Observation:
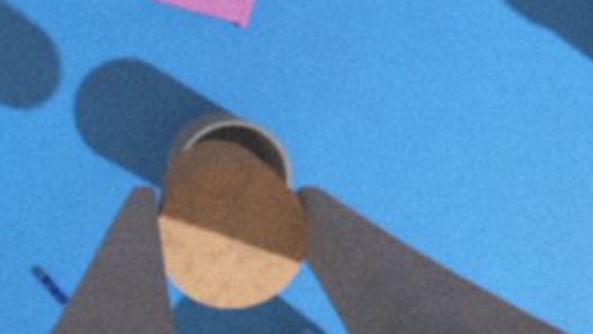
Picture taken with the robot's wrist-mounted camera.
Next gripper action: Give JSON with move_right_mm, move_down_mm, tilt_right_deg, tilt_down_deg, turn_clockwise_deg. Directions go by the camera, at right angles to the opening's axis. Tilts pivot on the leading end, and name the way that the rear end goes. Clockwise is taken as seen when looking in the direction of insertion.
{"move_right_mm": 7.7, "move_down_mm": 0.1, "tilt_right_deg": 0, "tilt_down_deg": -8, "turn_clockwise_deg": 0}
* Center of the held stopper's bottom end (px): [215, 193]
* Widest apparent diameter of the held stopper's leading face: 109 px
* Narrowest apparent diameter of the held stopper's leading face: 104 px
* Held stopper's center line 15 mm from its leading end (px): [223, 215]
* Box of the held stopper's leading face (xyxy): [160, 140, 269, 245]
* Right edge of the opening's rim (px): [286, 178]
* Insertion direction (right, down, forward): [0.00, -0.02, 1.00]
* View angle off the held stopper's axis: 19°
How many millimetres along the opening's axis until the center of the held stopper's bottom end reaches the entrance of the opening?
Hard to tell from nearly end-on: probably 9 to 29 mm. A side view would settle it.
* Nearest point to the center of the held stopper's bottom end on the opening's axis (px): [249, 194]
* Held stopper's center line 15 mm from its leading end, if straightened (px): [224, 205]
